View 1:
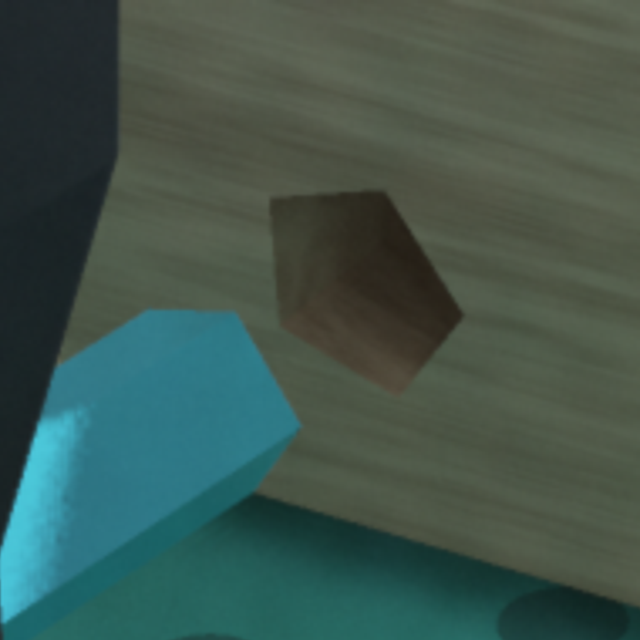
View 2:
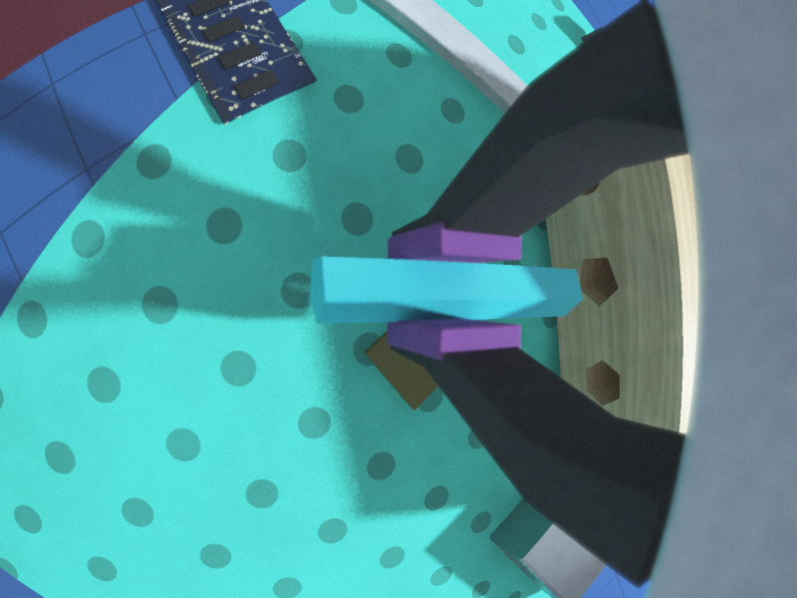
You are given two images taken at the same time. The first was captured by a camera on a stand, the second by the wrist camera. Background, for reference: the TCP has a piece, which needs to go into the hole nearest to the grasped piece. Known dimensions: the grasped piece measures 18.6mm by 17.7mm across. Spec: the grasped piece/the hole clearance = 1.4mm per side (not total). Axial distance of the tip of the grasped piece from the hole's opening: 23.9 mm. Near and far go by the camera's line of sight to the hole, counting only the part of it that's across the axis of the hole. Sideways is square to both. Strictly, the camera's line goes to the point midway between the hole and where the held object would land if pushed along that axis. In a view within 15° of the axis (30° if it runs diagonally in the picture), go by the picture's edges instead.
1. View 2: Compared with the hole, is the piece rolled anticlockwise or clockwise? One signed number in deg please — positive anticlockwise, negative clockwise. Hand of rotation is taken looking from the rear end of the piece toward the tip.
0
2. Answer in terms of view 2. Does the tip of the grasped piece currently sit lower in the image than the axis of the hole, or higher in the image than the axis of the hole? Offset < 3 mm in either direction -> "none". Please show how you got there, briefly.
Tip at [565, 290], hole at [597, 280]
Gap along the axis ≈ 23.9 mm
Pushed straight in, it lands at [600, 282]
Its miss has a component of 2.7 px toward the bottom of the picture
Scale that way ≈ 2.37 px/mm
Offset = 2.7 / 2.37 = 1.1 mm
Answer: none
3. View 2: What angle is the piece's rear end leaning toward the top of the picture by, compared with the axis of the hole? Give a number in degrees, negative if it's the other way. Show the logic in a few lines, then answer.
Tip at [565, 290]
50 mm back along its center line: [456, 289]
If it were straight, that would be at [460, 314]
The difference has a component of 25.8 px toward the top of the picture
At about 3.2 px/mm, that's 25.8 / 3.2 = 8.1 mm
Its rear end leans asin(8.1 / 50) = 9° that way, so its tip points toward the bottom of the picture
Answer: 9
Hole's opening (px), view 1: [358, 286]
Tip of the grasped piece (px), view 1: [220, 392]
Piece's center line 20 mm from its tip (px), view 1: [64, 492]
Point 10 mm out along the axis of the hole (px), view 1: [298, 335]
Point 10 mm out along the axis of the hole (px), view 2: [583, 283]
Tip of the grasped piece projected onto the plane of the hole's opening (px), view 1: [365, 272]
